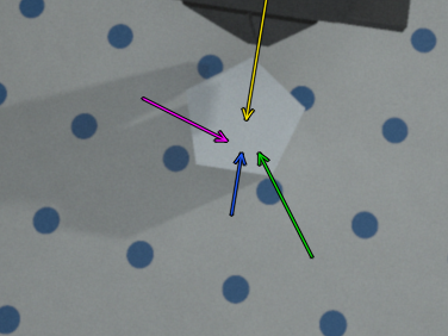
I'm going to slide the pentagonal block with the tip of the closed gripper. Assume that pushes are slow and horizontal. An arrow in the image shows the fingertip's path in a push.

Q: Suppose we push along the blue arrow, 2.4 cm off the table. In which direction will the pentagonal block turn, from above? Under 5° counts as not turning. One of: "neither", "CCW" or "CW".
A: neither

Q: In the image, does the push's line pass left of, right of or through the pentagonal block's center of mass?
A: Through it

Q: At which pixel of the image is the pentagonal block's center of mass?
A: (245, 123)

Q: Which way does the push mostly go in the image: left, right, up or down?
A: up
